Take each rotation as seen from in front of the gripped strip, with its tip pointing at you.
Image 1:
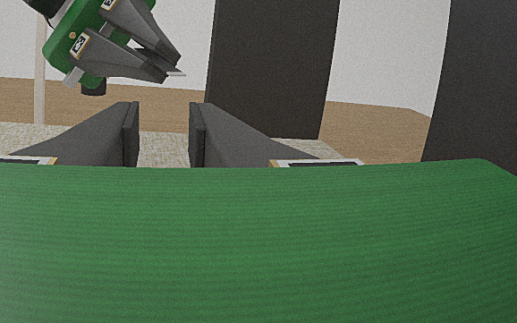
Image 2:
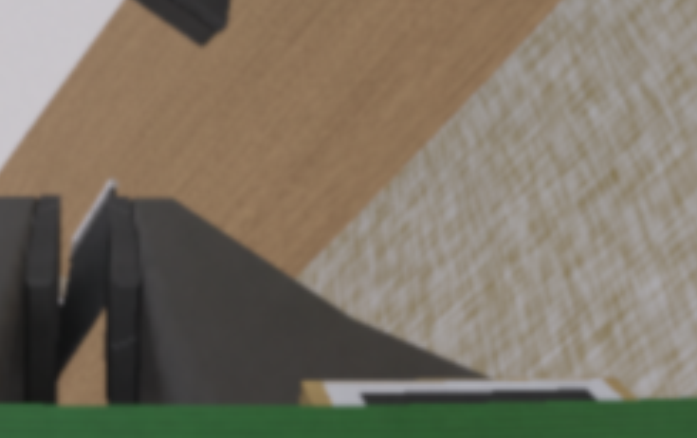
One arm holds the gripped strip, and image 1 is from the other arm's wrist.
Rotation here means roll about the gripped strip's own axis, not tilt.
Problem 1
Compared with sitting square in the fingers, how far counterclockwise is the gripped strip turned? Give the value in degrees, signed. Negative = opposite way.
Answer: 31
